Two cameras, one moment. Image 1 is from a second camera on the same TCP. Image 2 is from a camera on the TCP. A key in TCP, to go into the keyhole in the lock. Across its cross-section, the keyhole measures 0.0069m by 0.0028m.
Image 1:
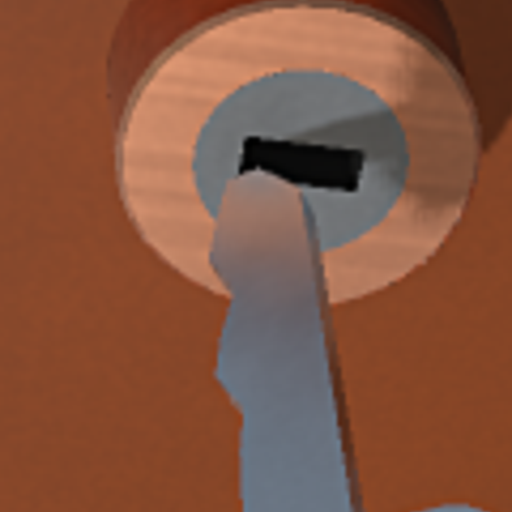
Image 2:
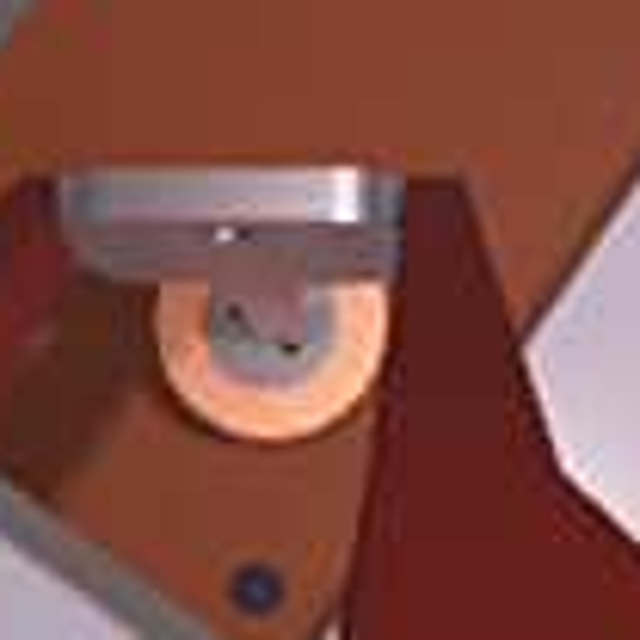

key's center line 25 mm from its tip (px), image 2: (268, 277)

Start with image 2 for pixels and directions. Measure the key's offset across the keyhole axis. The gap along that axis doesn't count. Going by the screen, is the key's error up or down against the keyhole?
The error is down on the screen.

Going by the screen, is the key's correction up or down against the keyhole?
The correction is up on the screen.
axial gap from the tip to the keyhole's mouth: 2.0 mm
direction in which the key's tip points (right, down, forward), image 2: [0.00, 0.22, 0.98]

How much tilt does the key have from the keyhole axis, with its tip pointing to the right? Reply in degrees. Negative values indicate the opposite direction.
-2

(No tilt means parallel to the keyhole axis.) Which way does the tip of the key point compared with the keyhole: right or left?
Left
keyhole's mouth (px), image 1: (301, 164)

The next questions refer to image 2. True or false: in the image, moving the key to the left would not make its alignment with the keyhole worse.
True
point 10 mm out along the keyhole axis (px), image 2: (253, 308)

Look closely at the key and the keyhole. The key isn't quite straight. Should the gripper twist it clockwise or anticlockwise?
clockwise

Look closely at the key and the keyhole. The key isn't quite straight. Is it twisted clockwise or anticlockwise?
anticlockwise
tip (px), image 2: (299, 331)
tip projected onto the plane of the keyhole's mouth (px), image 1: (247, 168)
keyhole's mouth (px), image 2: (269, 321)
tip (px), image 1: (250, 188)
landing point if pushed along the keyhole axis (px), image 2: (302, 333)

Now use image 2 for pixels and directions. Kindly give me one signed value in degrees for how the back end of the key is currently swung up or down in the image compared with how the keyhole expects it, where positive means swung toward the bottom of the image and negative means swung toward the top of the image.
-3°

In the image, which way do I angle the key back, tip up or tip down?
Tip up
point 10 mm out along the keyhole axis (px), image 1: (320, 267)
